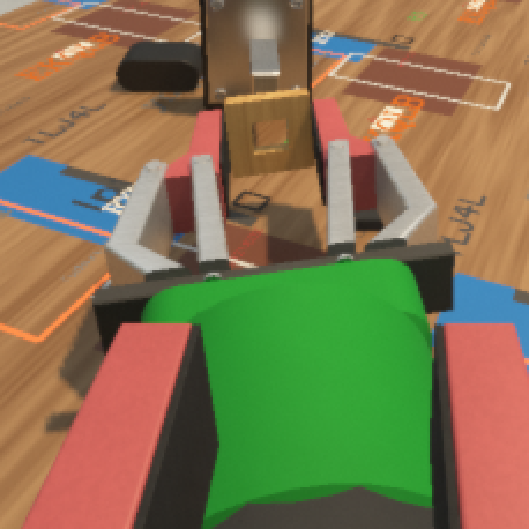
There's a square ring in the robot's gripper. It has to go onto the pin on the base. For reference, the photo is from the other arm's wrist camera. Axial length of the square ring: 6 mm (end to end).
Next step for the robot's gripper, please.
Swing the square ring's back end 2.4° left, pivoting on its leading end. Turn it 4.4° clockwise, as seen from its back end. Then guide it straight on.

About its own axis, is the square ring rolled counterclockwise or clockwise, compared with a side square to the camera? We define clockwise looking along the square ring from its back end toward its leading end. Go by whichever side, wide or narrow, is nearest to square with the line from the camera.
clockwise

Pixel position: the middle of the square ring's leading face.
[269, 129]

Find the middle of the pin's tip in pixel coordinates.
[266, 85]

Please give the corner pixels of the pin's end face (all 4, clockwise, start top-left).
[253, 75], [278, 74], [278, 96], [253, 97]

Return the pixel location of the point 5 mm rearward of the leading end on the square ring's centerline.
[270, 135]

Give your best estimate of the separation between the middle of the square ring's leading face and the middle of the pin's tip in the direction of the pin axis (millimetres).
39.0 mm

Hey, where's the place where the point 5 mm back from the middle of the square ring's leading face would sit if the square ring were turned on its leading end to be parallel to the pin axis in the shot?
[270, 136]

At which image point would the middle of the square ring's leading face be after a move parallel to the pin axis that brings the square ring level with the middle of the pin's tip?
[266, 85]

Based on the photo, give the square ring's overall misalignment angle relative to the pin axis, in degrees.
2.8°
